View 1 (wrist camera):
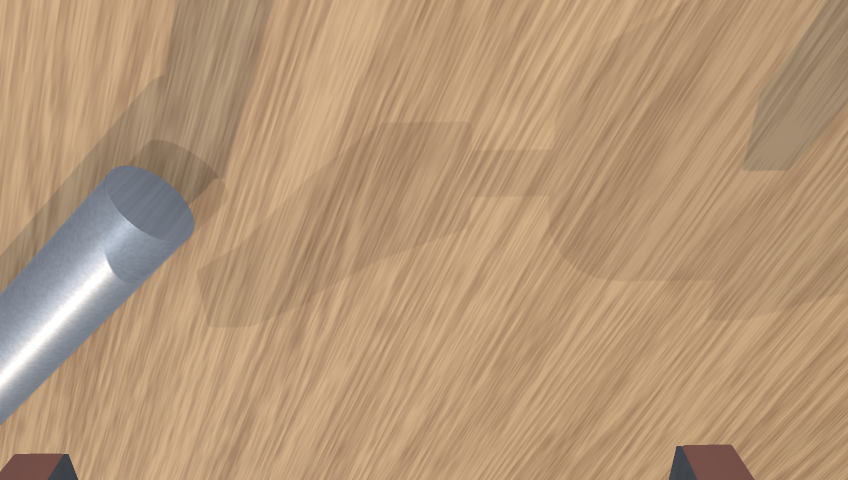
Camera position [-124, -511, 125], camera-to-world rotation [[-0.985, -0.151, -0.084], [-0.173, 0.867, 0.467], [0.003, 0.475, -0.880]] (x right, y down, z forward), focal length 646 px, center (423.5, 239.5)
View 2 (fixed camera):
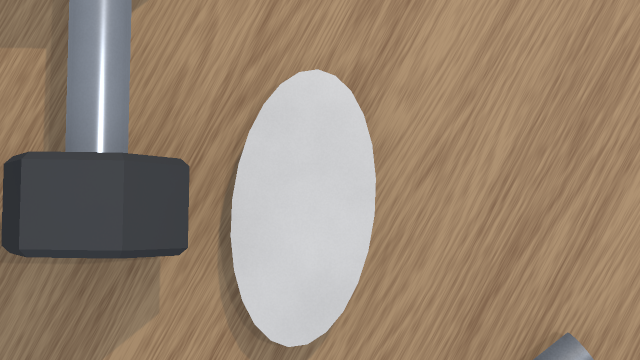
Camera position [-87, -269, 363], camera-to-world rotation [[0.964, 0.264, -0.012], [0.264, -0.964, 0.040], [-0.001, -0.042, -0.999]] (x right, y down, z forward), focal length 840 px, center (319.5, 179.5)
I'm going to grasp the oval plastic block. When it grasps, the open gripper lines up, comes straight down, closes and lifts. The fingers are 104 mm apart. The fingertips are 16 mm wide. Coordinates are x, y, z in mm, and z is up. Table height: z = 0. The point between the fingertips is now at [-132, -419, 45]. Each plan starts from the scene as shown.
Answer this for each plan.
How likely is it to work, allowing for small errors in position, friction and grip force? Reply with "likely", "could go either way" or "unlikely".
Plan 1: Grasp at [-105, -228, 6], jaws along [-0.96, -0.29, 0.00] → likely
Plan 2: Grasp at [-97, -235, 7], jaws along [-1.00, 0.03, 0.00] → likely
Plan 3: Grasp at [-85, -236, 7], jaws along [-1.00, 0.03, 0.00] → likely
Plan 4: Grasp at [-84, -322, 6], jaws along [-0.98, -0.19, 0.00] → could go either way
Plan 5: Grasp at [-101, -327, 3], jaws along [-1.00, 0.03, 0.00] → unlikely
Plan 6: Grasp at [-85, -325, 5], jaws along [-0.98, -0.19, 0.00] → unlikely
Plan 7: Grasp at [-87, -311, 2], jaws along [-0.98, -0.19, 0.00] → likely
